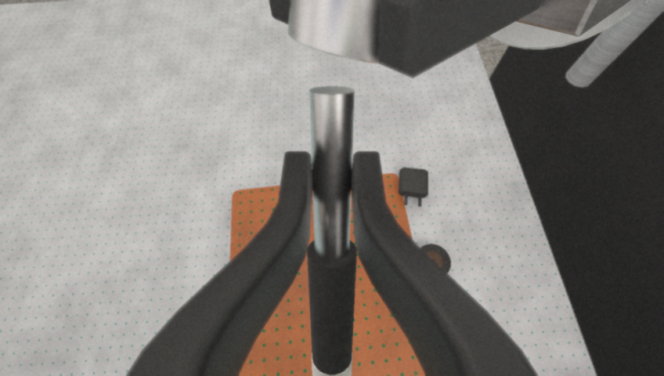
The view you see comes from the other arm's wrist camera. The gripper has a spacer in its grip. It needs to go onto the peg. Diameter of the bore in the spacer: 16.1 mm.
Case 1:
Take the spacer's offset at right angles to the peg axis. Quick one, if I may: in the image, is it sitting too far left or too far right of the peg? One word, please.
right
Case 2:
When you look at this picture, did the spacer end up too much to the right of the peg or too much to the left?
right
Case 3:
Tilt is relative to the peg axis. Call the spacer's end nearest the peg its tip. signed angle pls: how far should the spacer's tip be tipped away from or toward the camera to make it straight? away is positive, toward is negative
-7°
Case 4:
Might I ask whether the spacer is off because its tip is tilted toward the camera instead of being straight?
No
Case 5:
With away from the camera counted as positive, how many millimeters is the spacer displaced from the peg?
2.3 mm
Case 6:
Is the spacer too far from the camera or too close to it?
Too far from the camera, by 2.3 mm.
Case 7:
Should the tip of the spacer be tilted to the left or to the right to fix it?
The tip should be tilted to the right.
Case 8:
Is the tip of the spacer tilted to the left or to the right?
The tip is tilted to the left.
